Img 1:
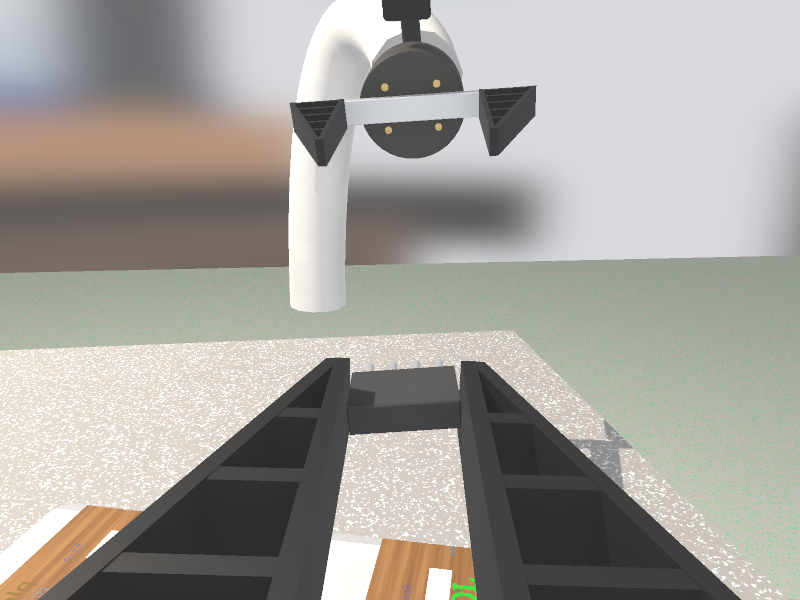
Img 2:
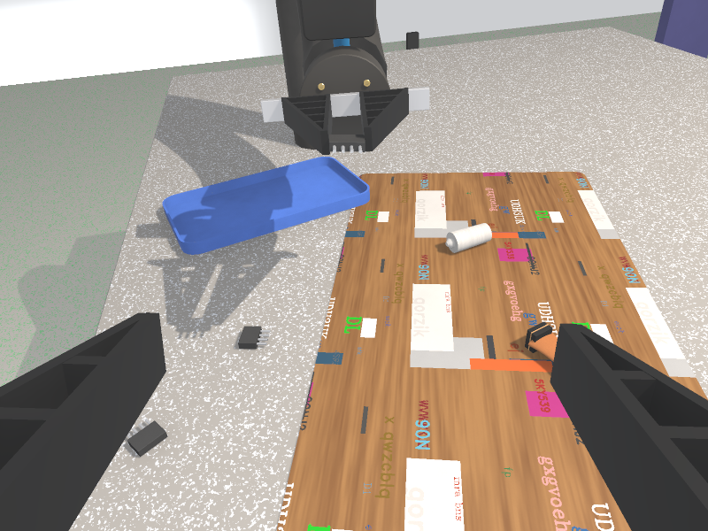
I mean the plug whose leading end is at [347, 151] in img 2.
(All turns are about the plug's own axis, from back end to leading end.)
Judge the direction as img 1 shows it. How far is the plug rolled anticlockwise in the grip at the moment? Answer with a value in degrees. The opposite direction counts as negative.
6

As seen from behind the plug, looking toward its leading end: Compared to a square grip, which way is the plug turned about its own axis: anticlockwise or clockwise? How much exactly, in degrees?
Anticlockwise, 6°

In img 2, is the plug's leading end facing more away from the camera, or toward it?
Toward

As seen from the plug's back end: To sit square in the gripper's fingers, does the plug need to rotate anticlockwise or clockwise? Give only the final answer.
Clockwise
